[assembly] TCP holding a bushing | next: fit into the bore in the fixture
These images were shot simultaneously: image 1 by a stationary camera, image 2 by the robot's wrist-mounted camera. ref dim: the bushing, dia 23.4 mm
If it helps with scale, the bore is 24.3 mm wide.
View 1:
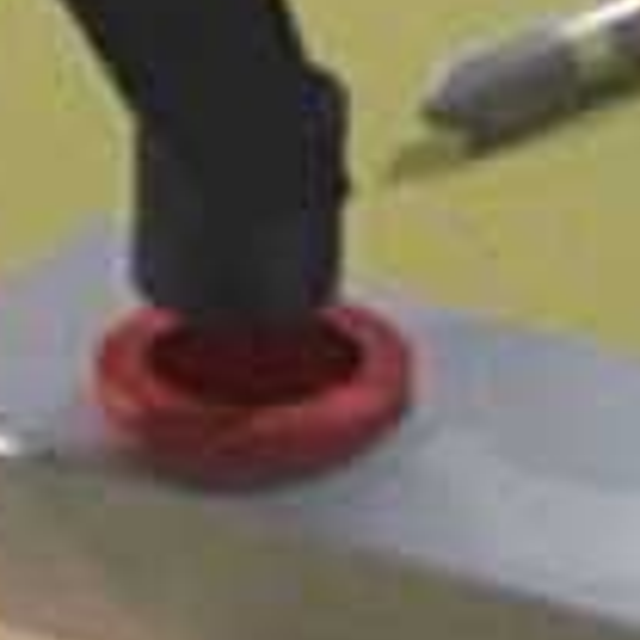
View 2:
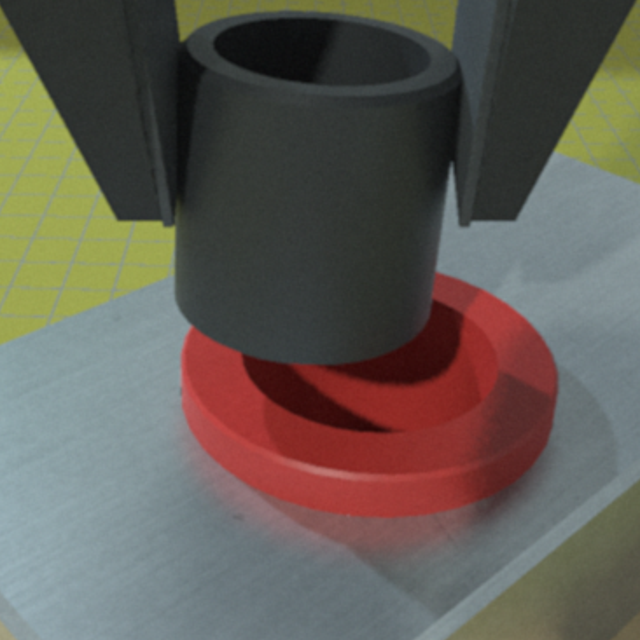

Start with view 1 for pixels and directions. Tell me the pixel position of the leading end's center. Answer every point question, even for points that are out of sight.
(236, 278)
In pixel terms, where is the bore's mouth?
(255, 356)
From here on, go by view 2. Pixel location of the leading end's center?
(302, 291)
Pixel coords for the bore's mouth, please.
(369, 351)
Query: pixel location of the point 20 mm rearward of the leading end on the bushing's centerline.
(319, 85)
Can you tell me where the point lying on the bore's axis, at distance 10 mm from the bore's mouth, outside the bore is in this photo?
(376, 260)
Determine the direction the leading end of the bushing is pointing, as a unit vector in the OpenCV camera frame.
[-0.07, 0.89, 0.45]
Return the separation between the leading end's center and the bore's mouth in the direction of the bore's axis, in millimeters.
6.6 mm
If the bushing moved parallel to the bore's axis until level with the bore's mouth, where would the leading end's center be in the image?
(300, 351)
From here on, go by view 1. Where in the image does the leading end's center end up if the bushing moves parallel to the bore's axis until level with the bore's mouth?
(236, 330)
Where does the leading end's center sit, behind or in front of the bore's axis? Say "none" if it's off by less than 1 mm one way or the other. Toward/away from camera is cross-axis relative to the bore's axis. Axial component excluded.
Behind
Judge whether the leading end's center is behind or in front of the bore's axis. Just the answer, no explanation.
Behind
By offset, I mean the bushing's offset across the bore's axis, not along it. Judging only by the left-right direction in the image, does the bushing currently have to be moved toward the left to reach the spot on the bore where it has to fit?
No
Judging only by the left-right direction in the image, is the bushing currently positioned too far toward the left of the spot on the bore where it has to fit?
Yes
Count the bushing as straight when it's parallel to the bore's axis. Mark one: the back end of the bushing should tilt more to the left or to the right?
left
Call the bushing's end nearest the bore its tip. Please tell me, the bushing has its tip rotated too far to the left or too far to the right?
Too far to the left.
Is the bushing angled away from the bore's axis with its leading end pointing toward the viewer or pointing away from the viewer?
Away
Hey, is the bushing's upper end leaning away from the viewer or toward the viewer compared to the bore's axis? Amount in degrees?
Toward, 2°
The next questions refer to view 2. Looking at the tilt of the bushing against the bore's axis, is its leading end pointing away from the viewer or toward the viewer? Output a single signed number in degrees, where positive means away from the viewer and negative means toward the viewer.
-1
